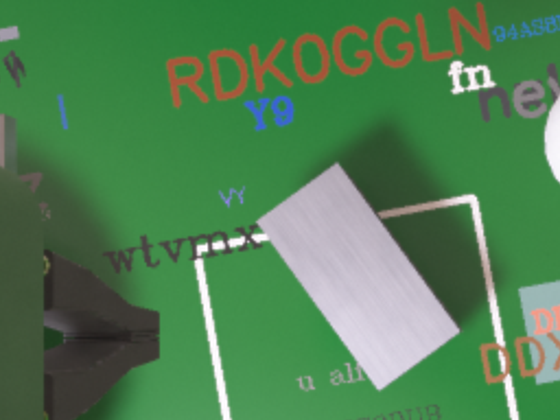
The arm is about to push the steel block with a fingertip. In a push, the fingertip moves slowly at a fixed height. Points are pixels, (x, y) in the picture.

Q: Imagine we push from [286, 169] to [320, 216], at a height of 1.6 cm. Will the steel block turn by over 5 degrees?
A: No
